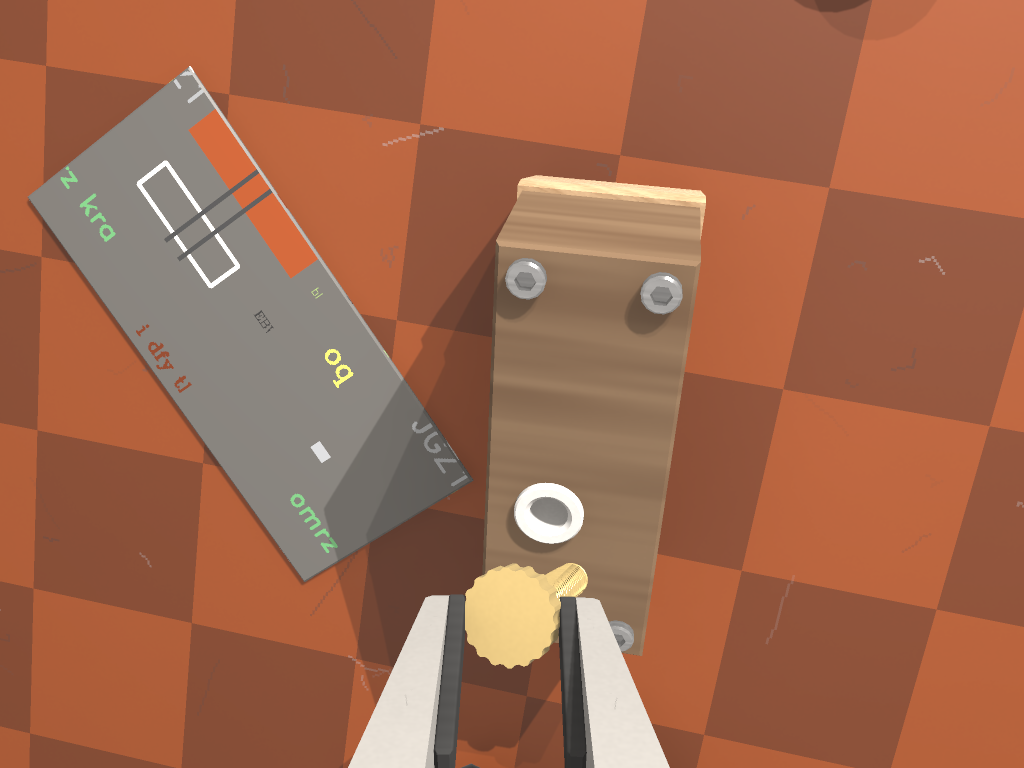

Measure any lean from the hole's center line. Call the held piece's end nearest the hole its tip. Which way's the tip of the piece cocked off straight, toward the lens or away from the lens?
Away

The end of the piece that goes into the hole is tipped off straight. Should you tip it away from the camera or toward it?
toward

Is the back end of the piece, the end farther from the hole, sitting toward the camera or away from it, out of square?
Toward the camera

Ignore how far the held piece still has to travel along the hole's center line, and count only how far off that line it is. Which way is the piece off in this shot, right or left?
It's off to the right.

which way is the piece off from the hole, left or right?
right

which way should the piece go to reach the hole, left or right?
left

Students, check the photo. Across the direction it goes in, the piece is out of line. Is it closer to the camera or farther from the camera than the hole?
Farther

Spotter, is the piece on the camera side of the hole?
No

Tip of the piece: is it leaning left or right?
Right.

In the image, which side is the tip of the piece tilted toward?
Right
